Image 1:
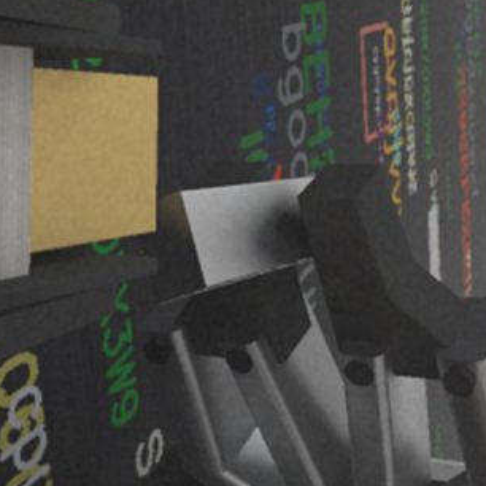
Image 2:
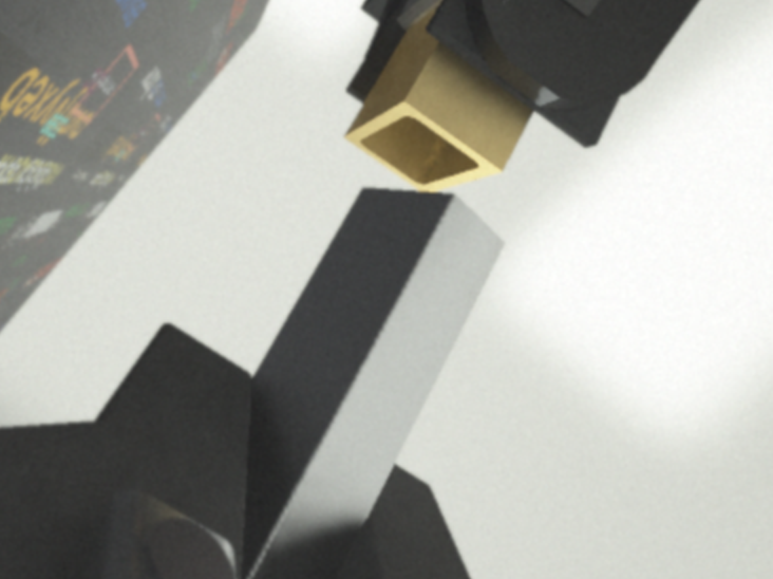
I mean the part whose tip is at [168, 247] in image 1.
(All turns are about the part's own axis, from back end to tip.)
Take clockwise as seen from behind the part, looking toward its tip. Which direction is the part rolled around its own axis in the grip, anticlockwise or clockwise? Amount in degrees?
Clockwise, 19°
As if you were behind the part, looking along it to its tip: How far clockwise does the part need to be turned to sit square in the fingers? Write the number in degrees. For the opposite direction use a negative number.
-19
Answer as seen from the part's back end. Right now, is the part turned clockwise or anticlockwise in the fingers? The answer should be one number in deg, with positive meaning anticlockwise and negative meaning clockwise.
-19
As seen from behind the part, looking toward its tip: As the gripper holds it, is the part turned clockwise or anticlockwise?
Clockwise
